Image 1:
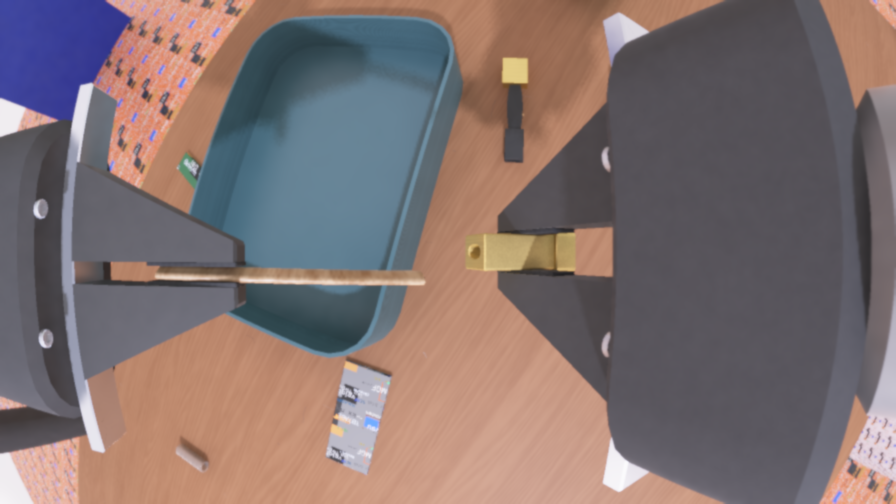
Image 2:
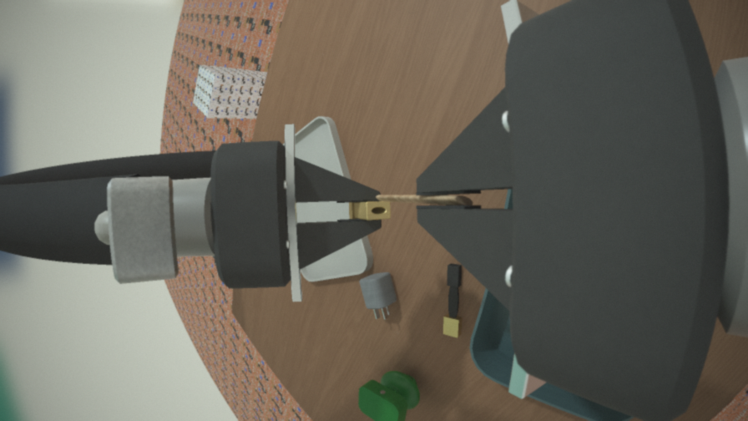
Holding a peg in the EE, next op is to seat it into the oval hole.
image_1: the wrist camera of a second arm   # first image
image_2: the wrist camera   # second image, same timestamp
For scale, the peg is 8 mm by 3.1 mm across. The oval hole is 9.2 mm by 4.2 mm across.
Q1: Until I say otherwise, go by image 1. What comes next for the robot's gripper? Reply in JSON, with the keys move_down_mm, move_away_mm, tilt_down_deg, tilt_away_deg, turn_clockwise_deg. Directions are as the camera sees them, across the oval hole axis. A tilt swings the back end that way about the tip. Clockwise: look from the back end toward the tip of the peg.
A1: {"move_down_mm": -7.3, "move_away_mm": 4.5, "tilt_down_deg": 1, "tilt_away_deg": 1, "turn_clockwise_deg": -15}
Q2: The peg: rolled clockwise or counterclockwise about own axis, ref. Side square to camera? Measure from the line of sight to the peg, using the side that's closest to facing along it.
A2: clockwise
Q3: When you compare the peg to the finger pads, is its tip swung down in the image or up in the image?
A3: down
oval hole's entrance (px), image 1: (474, 252)
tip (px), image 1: (421, 277)
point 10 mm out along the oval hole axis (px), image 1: (442, 252)
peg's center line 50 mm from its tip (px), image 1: (237, 274)
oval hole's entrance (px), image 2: (378, 210)
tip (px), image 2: (382, 198)
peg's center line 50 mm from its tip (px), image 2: (429, 199)
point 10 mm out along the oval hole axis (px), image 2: (385, 210)
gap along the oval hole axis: 17.3 mm
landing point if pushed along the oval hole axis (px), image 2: (371, 198)
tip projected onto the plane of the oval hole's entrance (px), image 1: (480, 276)
